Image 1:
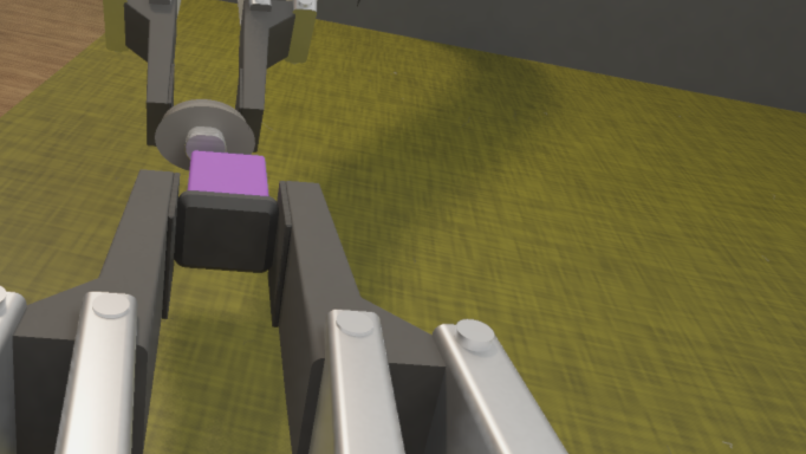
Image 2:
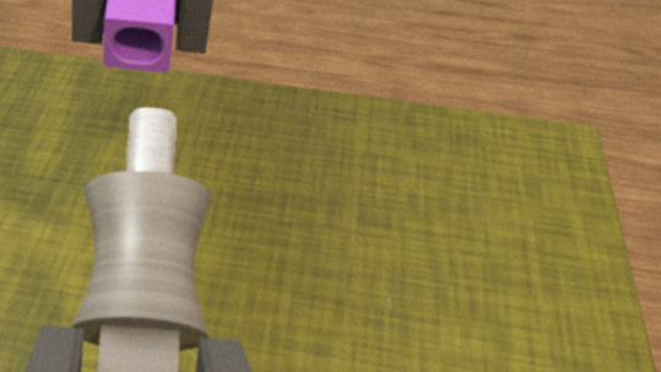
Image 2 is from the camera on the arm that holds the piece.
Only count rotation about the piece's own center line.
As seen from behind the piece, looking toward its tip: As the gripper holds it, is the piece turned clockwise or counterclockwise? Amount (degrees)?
Counterclockwise, 1°
